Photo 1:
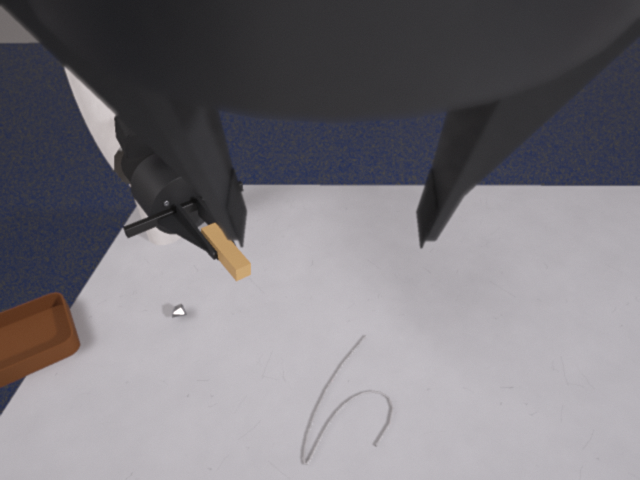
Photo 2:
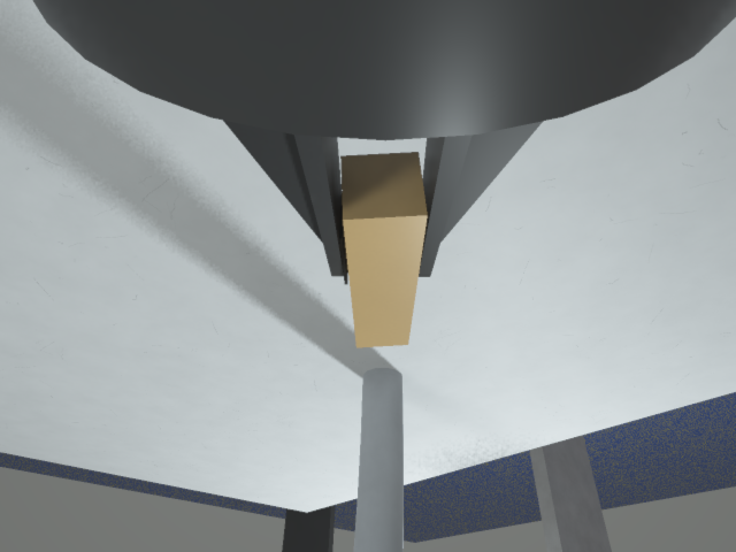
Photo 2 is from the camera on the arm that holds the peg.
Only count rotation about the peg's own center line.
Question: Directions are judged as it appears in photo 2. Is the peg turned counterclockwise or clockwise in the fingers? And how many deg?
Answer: counterclockwise, 4 degrees
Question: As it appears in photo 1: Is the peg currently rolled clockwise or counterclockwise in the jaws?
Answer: clockwise
